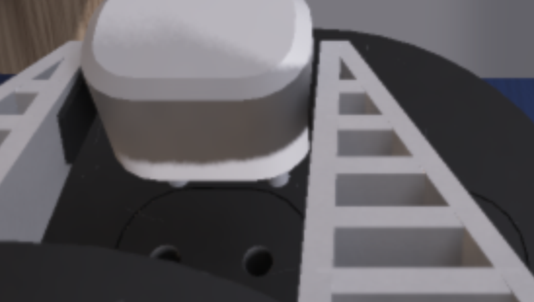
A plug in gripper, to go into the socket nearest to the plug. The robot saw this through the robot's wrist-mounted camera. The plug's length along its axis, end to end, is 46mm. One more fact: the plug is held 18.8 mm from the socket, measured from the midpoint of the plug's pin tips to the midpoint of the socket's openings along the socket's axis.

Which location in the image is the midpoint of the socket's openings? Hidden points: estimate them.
[211, 261]
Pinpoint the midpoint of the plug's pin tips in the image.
[228, 177]
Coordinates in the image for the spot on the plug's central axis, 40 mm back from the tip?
[201, 51]
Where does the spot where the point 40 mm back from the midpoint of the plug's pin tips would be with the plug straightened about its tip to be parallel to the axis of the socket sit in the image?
[201, 51]
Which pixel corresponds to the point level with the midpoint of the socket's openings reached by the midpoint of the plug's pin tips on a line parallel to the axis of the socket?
[238, 223]
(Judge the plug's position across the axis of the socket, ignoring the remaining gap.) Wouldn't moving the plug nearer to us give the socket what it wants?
Yes
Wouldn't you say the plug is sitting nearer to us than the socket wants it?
No
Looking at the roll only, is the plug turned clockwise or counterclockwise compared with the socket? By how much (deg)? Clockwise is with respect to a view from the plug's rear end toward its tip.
counterclockwise, 1°
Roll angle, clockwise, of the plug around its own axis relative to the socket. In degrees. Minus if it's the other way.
-1
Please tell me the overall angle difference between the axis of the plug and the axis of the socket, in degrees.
0°
